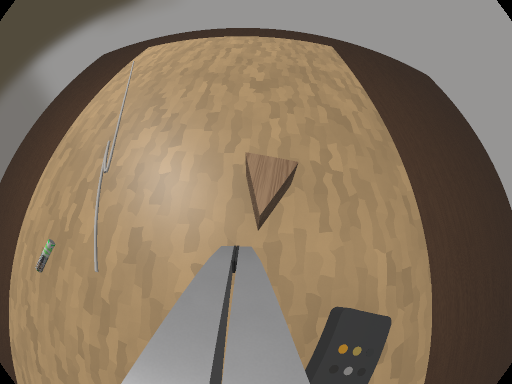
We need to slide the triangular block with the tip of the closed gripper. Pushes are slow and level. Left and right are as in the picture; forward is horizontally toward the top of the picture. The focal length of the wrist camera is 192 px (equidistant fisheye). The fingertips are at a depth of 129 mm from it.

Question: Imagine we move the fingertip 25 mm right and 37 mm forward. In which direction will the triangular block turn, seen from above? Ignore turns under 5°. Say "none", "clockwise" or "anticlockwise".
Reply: anticlockwise
